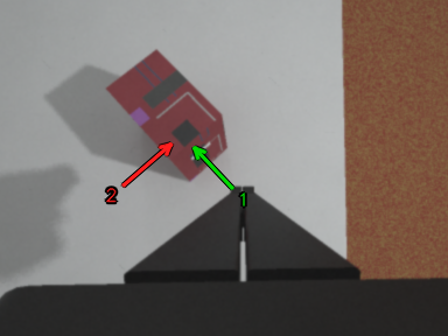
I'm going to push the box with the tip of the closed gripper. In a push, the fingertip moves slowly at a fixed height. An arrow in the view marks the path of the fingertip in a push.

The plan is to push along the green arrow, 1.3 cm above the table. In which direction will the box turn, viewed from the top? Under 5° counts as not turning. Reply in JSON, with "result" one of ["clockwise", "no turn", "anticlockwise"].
{"result": "no turn"}
